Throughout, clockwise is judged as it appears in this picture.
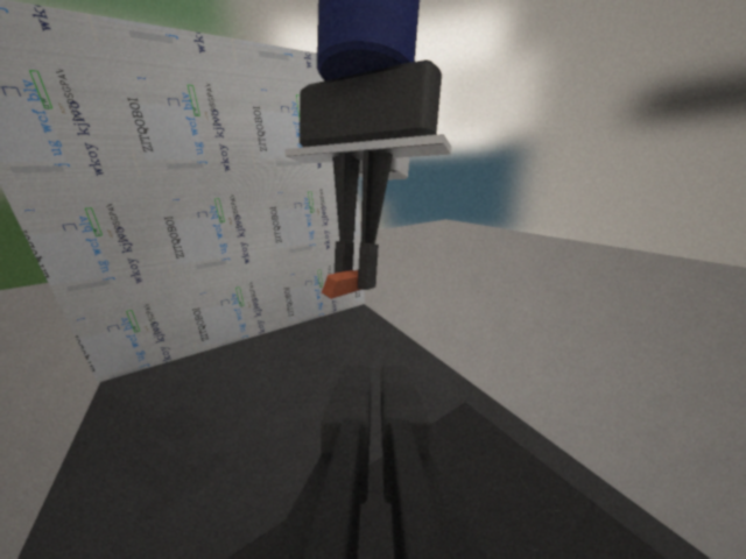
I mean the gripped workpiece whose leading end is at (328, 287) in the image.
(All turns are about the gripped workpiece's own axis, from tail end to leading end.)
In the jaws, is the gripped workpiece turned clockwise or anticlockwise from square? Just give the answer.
Clockwise
